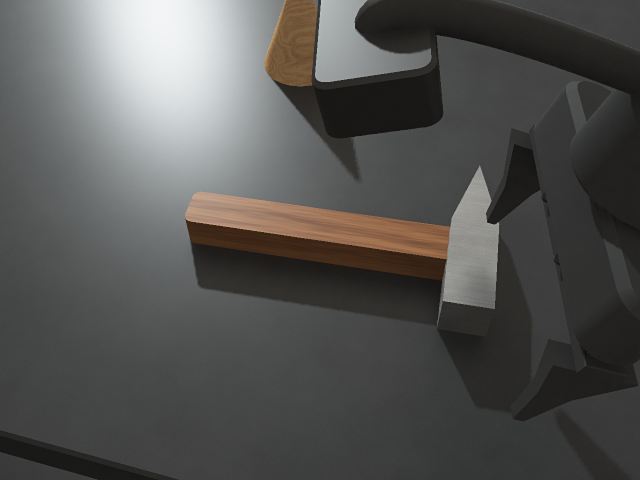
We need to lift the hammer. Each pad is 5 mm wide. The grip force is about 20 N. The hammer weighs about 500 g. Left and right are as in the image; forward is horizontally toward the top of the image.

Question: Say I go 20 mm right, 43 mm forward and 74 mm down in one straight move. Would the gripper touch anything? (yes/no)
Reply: yes
